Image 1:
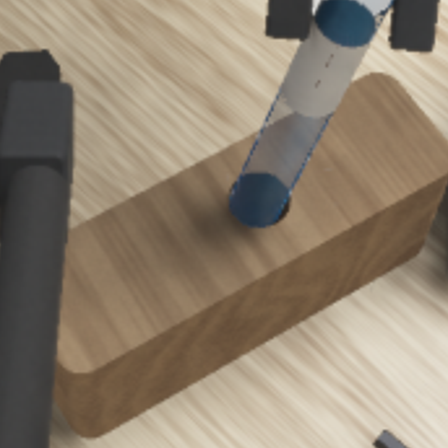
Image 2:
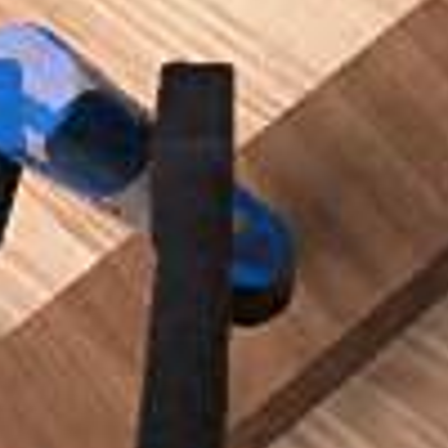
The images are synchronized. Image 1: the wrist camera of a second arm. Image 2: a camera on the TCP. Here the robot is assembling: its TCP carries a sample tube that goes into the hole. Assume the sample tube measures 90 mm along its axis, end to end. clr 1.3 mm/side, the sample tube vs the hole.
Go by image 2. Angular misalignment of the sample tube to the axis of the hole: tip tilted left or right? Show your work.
Tip at (254, 248)
50 mm back along its center line: (149, 177)
If it were straight, that would be at (229, 139)
The difference has a component of 80.1 px left
At about 8.92 px/mm, that's 80.1 / 8.92 = 9.0 mm
Its back end leans asin(9.0 / 50) = 10° that way, so its tip points right
Answer: Right
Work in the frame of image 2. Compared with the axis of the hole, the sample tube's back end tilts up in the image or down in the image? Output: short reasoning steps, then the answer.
Tip at (254, 248)
50 mm back along its center line: (149, 177)
If it were straight, that would be at (229, 139)
The difference has a component of 34.0 px down in the image
At about 8.55 px/mm, that's 34.0 / 8.55 = 4.0 mm
Its back end leans asin(4.0 / 50) = 5° that way, so its tip points up in the image
Answer: Down
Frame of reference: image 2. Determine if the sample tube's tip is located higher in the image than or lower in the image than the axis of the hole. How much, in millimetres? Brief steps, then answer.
Tip at (254, 248), hole at (247, 278)
Gap along the axis ≈ 2.7 mm
Pushed straight in, it lands at (255, 253)
Its miss has a component of 25.3 px up in the image
Scale that way ≈ 6.79 px/mm
Offset = 25.3 / 6.79 = 3.7 mm
Answer: Higher, 3.7 mm
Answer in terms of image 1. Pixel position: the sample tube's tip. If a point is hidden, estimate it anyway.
(253, 207)
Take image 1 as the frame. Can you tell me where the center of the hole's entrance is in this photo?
(259, 199)
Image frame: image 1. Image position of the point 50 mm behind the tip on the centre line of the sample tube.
(318, 76)
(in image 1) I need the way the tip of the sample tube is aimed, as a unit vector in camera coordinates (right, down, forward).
[-0.18, 0.56, 0.81]
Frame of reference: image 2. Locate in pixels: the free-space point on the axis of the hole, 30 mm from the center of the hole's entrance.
(233, 224)
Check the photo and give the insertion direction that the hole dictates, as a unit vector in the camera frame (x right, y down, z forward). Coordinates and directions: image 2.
[0.05, 0.34, 0.94]
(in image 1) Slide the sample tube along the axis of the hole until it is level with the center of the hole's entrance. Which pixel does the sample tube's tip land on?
(252, 213)
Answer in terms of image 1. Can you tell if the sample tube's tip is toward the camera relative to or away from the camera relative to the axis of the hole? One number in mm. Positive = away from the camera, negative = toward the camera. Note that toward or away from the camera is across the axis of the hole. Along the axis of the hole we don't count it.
-3.7
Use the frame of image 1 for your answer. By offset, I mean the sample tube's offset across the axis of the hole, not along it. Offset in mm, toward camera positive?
3.7 mm
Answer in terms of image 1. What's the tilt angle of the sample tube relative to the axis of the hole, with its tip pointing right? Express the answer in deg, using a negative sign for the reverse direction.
-10
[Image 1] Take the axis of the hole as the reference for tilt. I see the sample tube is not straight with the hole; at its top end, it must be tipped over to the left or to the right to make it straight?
It must be tipped to the left.
